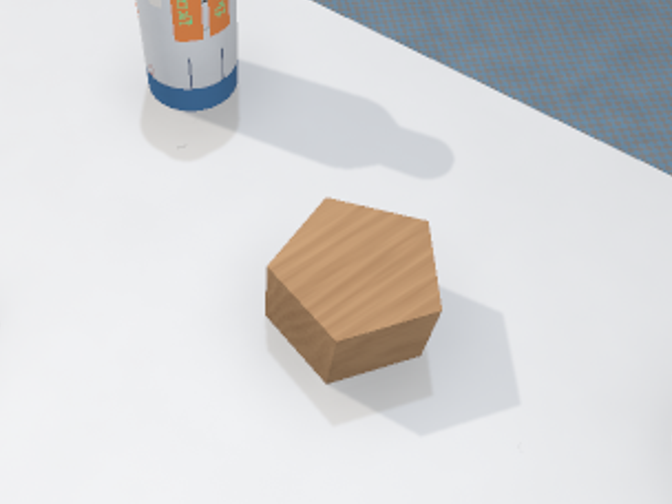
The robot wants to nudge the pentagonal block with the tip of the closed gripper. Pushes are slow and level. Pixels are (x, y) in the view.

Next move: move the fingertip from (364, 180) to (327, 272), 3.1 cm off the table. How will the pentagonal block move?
It slides, and turns counterclockwise by about 25° (seen from above).
